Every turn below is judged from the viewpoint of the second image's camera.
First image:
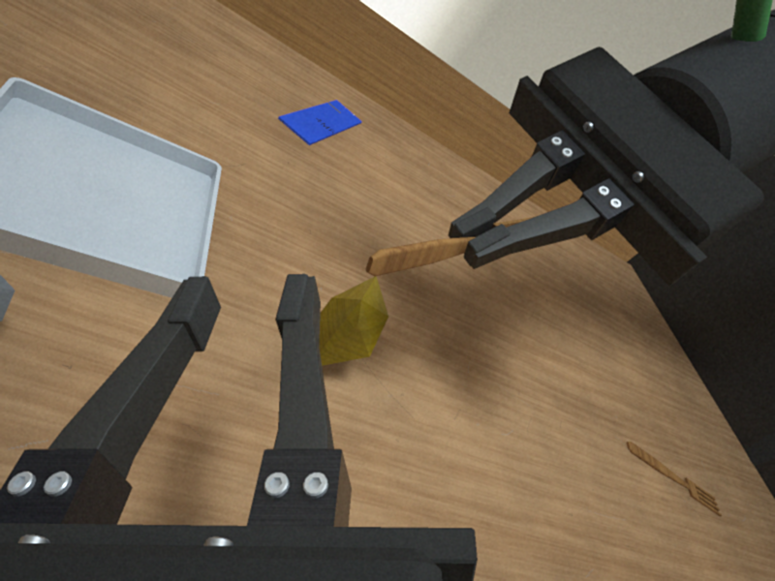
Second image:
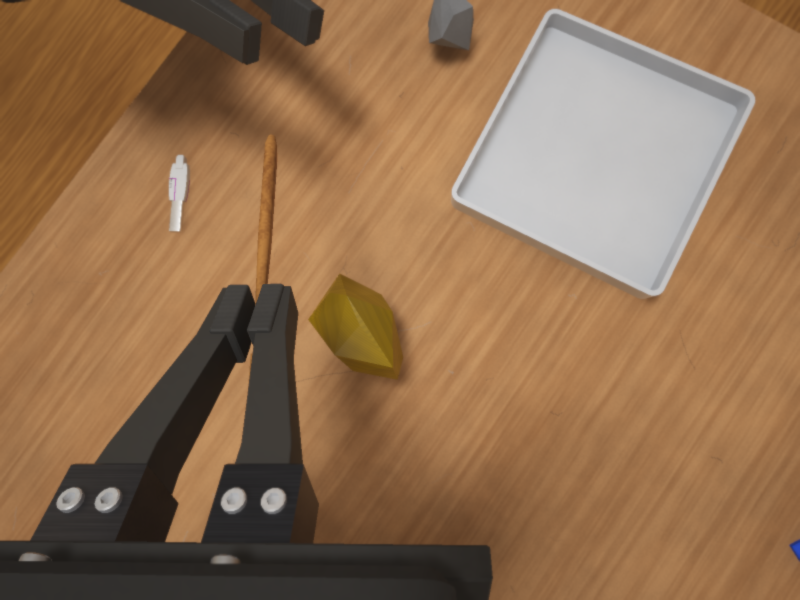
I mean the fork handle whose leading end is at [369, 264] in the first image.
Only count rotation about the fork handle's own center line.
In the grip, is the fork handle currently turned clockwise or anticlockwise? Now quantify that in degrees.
Clockwise, 15.5°
